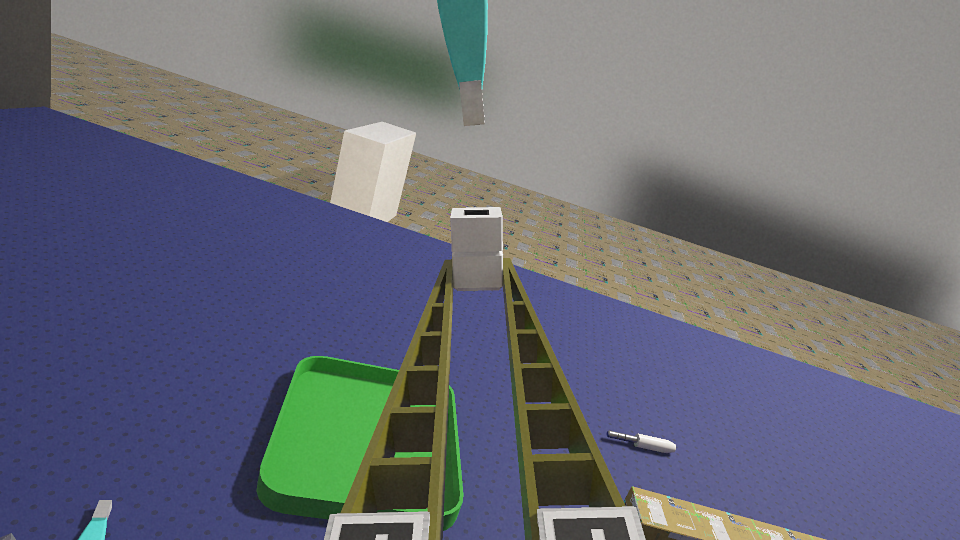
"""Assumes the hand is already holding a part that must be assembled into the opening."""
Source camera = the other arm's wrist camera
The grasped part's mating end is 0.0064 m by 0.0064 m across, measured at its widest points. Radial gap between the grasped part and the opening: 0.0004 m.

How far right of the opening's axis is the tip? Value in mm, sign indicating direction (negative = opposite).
0.0
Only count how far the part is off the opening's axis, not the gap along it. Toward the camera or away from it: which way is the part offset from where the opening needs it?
Away
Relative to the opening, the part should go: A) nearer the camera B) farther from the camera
A
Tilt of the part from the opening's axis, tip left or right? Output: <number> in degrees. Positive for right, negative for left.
4
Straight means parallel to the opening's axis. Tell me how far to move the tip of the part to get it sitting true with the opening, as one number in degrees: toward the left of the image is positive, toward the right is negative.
4°
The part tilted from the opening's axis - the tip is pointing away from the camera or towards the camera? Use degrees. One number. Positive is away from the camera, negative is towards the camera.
4
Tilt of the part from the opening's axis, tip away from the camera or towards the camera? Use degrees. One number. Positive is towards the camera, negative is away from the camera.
-4
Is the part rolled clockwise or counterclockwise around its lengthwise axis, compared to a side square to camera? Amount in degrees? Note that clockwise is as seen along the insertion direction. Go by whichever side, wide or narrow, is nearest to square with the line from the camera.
clockwise, 2°
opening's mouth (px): (476, 212)
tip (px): (474, 124)
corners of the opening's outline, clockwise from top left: (465, 210), (487, 209), (488, 214), (464, 215)
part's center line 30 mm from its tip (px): (464, 17)
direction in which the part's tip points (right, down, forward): [0.10, 0.93, 0.36]
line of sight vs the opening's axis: 78°
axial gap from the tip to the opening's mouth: 26.9 mm
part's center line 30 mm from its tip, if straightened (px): (472, 17)
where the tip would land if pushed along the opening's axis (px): (476, 210)
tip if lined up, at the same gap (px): (474, 124)
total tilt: 6°
